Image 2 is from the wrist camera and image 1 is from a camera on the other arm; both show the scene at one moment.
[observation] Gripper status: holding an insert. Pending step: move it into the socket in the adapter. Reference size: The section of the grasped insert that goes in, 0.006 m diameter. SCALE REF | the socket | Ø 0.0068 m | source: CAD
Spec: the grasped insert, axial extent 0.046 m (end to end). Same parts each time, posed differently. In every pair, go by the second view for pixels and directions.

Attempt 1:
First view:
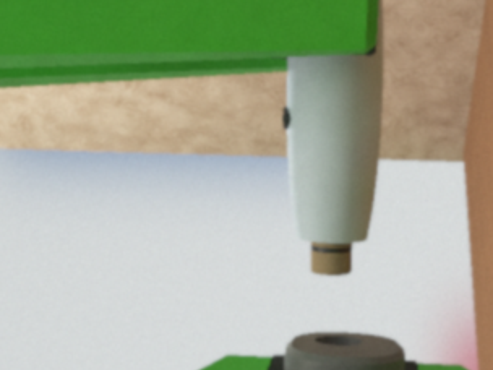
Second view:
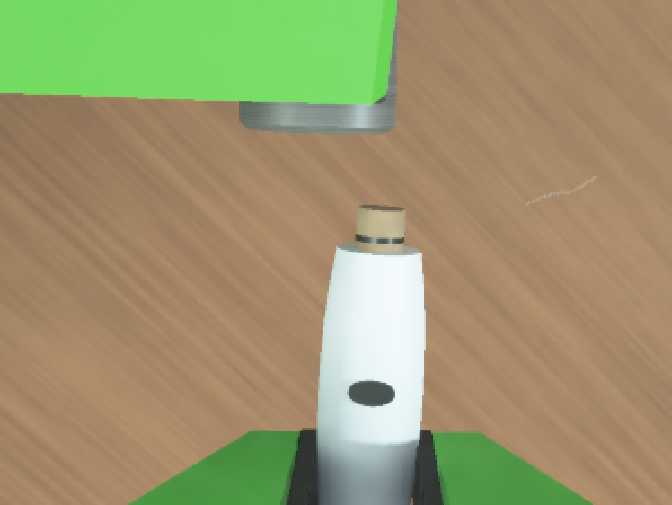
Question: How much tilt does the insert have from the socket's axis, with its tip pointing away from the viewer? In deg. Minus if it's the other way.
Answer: 1
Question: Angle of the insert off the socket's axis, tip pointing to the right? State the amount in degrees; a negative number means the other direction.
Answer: 3

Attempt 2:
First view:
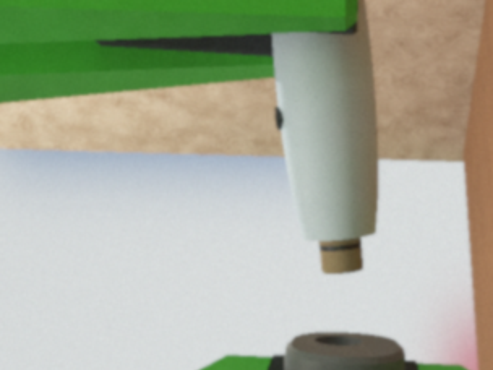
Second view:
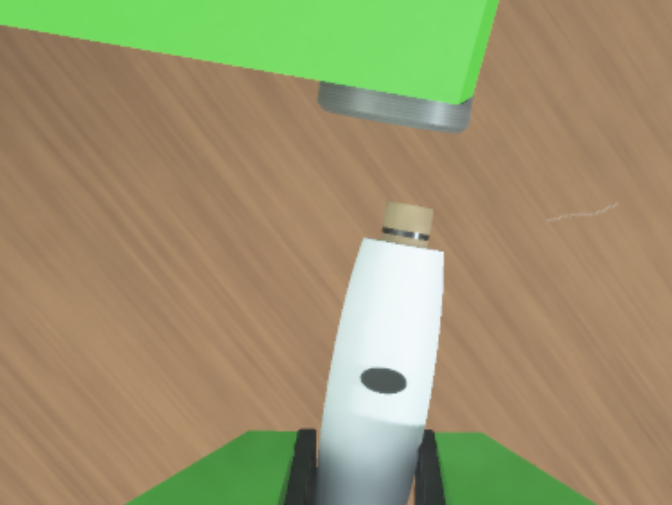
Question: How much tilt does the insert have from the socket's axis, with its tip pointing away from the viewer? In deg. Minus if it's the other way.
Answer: 8
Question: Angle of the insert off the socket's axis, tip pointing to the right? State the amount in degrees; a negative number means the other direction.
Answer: 1

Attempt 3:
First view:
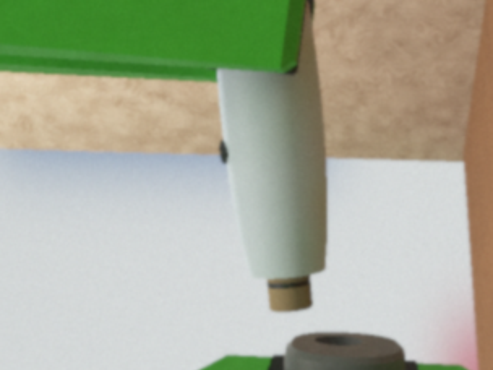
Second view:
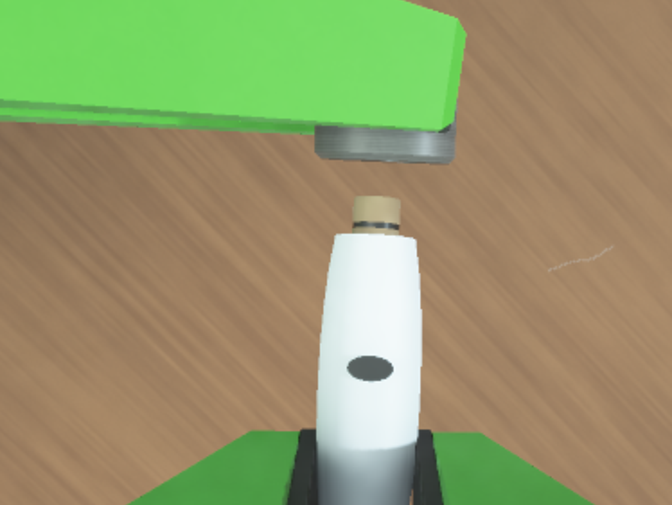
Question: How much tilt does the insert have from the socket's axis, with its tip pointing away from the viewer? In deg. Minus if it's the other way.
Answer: 7
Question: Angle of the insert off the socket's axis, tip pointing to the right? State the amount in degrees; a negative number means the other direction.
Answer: 1

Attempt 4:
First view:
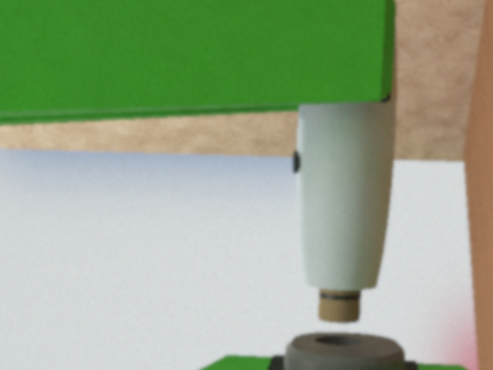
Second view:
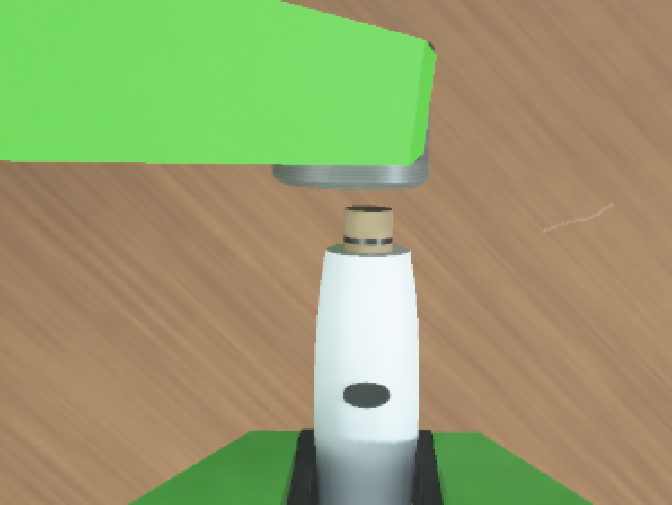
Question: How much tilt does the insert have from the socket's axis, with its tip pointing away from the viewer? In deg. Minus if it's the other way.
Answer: 0
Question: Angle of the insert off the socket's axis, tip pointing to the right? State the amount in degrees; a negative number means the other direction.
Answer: 0

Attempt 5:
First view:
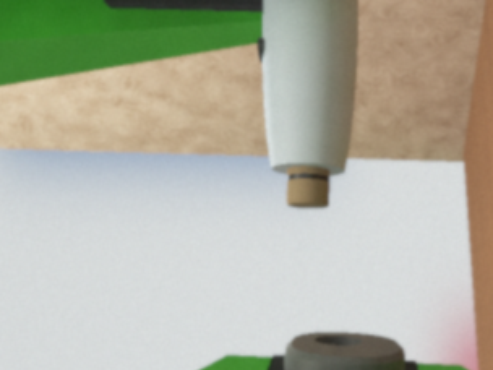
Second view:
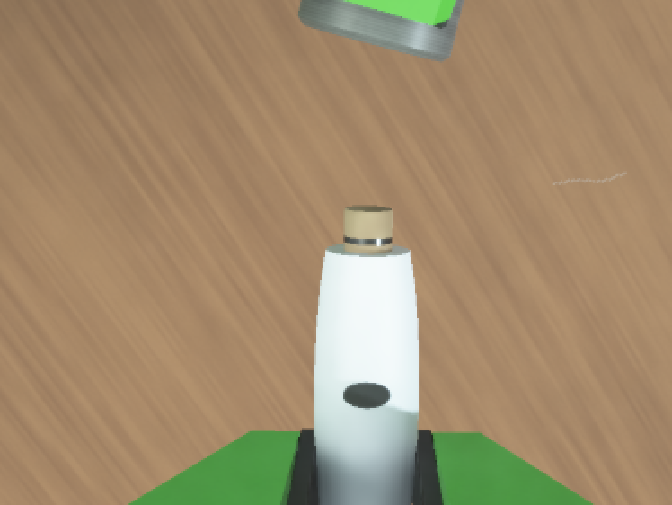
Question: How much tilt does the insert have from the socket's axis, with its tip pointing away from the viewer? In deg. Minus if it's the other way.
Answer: 2
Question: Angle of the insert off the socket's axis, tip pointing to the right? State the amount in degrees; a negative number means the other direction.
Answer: -12

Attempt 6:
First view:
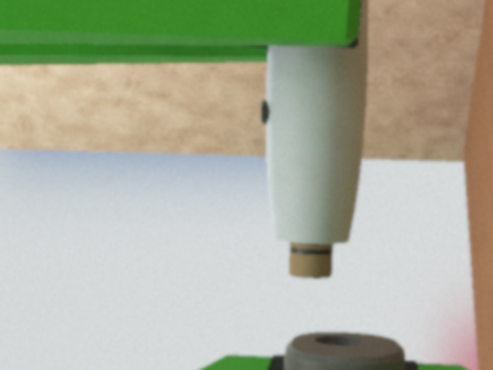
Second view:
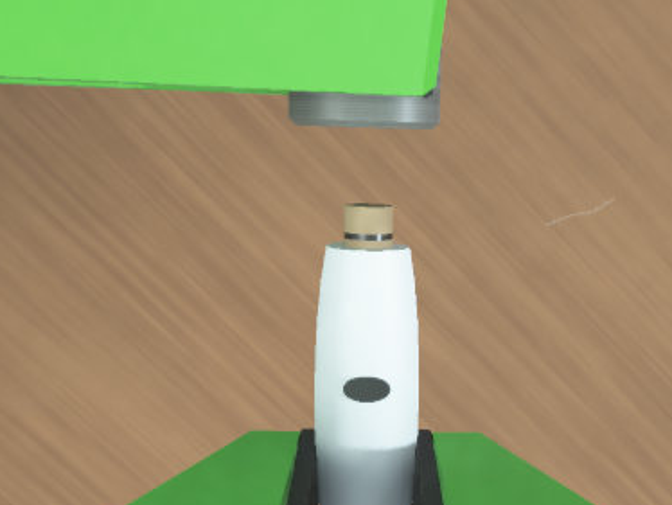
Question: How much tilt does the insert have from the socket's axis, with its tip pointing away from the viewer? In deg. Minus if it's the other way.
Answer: 0
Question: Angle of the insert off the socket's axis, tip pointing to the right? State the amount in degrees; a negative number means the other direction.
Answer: 0
